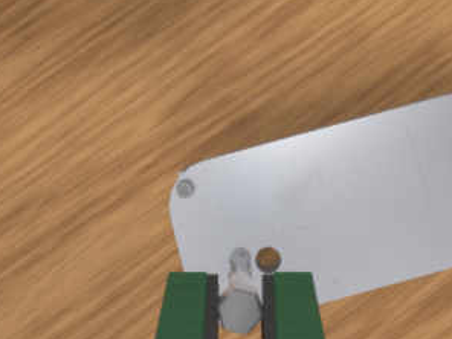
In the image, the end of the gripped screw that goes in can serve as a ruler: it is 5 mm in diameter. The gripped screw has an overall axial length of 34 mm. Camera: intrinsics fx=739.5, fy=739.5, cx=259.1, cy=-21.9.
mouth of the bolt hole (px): (268,260)
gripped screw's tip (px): (240,257)
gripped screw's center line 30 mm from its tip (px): (239,304)
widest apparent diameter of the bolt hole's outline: 27 px
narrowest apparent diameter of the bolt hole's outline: 26 px
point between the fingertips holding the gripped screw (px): (240,298)
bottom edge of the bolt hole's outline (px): (268,273)
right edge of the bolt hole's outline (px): (281,260)
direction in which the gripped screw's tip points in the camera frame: [-0.02, 0.08, 1.00]
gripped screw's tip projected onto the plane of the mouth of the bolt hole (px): (243,235)

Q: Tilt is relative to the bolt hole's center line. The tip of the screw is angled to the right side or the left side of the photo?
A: It is angled to the left side.

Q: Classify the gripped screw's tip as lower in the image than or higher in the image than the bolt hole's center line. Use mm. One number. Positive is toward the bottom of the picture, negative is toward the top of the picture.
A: -6

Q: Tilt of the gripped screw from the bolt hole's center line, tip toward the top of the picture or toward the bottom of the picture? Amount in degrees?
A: up, 1 degree
